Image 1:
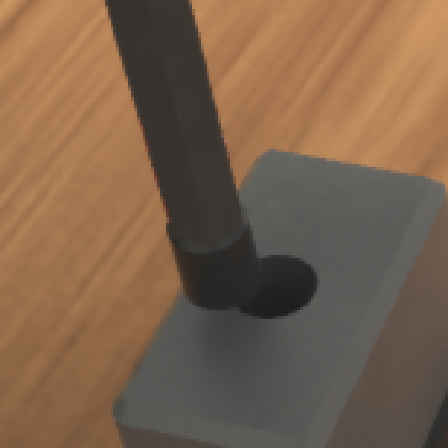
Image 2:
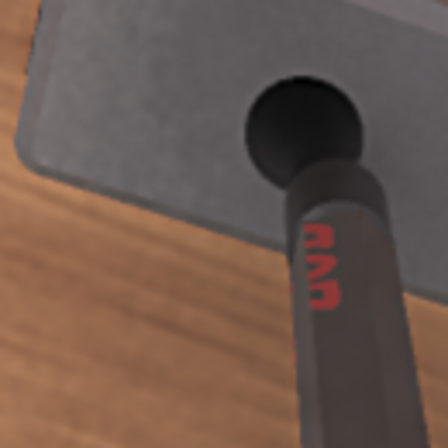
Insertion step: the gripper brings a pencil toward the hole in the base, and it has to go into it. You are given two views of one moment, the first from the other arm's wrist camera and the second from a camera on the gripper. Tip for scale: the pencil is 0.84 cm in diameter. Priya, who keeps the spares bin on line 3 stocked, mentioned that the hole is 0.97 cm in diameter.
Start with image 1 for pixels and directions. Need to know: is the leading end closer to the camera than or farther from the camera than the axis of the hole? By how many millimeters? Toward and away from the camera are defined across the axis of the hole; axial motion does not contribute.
1.3 mm closer
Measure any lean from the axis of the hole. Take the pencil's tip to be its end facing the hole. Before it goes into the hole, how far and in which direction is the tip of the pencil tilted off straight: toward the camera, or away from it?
3° away from the camera
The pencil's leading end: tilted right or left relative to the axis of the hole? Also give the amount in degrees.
1° right
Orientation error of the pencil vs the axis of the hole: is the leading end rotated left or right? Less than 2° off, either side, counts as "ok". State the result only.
ok
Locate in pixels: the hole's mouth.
(273, 286)
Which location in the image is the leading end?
(224, 286)
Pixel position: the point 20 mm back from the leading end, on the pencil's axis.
(188, 150)
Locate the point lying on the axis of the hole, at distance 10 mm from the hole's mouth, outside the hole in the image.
(258, 217)
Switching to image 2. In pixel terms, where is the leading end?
(335, 206)
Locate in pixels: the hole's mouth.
(304, 136)
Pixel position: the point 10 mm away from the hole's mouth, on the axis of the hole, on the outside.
(301, 183)
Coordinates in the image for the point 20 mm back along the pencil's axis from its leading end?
(348, 310)
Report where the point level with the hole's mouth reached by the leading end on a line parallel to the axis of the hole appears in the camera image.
(335, 193)
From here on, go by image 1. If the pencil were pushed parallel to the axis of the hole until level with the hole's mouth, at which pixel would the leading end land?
(228, 304)
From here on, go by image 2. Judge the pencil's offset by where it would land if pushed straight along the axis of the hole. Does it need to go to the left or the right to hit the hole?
left
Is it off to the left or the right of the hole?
right
